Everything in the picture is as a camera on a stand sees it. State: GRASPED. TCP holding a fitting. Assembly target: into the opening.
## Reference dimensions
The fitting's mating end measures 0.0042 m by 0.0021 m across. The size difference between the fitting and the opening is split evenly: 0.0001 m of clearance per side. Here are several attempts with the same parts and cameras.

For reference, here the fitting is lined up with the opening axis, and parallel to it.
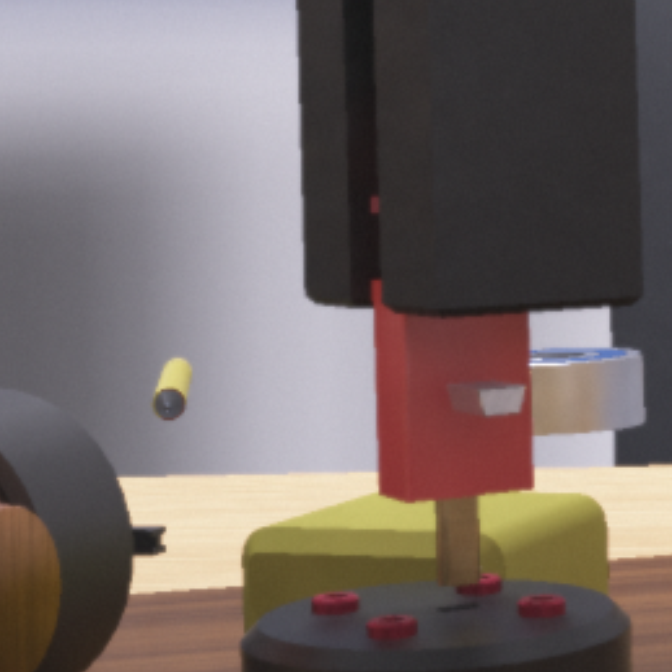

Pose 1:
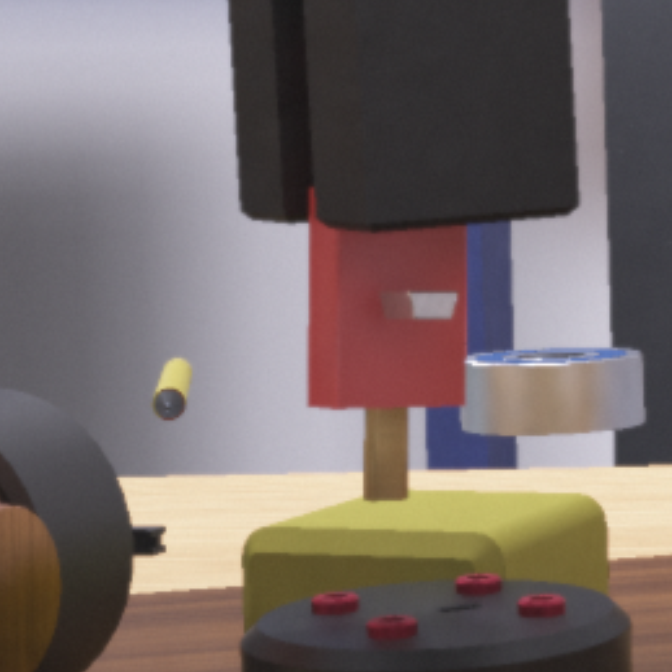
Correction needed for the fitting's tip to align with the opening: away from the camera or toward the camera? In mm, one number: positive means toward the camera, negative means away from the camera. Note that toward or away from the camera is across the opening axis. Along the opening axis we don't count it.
-3

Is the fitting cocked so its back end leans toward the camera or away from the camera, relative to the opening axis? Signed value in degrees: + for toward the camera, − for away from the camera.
-3

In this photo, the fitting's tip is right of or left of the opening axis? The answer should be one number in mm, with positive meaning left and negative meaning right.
6
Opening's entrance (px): (459, 607)
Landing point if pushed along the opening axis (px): (389, 617)
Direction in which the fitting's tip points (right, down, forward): [0.00, 1.00, -0.07]

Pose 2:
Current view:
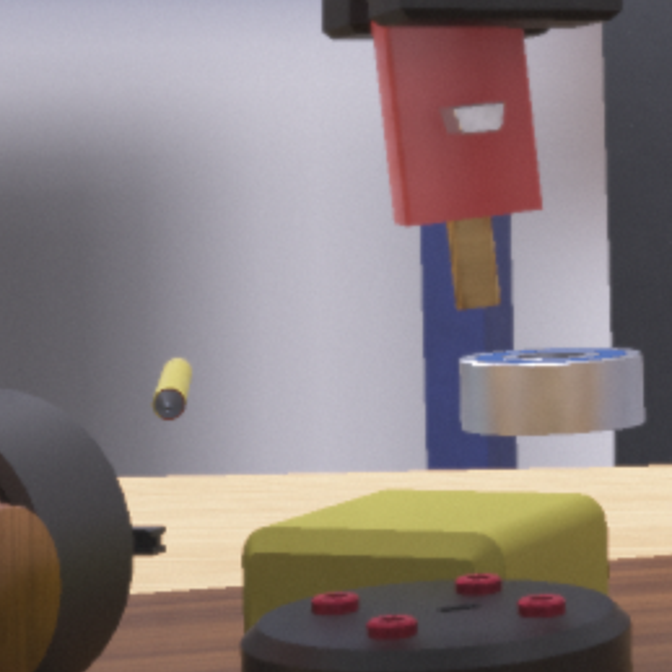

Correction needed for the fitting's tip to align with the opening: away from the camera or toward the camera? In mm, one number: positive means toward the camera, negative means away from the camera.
1

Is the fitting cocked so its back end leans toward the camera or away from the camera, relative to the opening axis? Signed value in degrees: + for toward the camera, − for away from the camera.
3

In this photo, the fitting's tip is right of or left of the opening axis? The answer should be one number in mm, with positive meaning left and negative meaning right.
-2
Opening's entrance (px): (459, 607)
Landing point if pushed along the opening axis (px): (486, 603)
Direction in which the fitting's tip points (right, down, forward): [0.10, 0.99, 0.05]

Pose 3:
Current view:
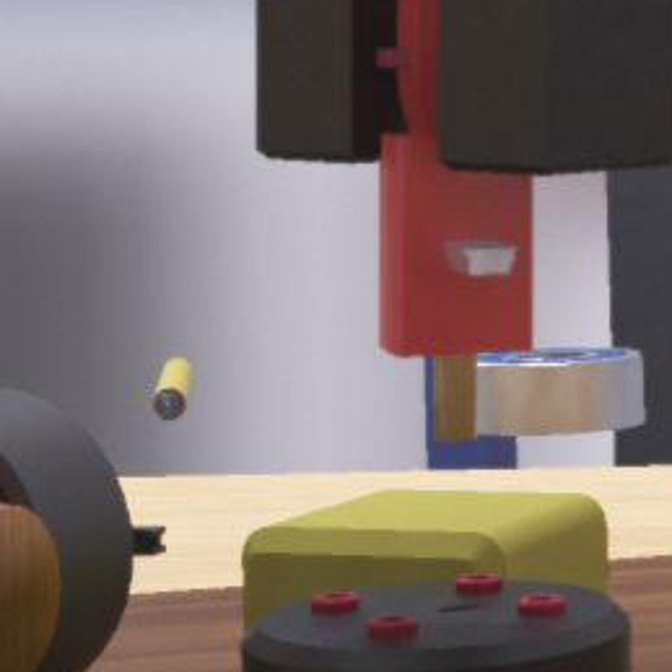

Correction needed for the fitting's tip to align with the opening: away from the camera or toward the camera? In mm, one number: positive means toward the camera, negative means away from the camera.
0

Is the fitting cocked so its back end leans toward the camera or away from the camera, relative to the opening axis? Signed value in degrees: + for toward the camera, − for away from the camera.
4

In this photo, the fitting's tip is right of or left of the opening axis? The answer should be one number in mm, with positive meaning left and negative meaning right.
0
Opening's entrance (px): (459, 607)
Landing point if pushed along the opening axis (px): (460, 607)
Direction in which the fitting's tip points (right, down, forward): [-0.01, 1.00, 0.06]

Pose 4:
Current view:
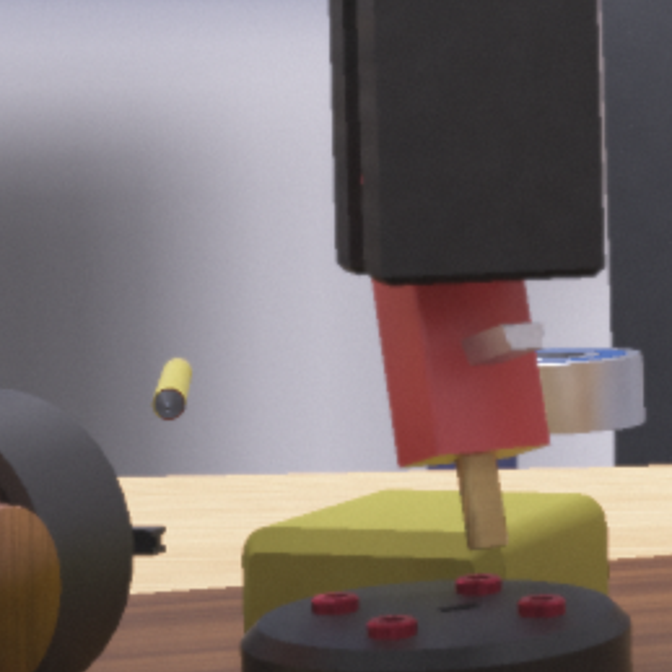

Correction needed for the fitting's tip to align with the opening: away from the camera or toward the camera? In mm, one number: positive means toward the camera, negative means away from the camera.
-1

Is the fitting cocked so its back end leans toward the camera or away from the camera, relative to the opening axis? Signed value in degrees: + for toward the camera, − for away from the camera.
-13

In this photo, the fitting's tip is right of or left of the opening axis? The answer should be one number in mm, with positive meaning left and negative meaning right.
-3
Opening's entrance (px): (459, 607)
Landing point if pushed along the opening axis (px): (490, 607)
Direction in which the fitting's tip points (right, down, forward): [0.18, 0.96, -0.20]
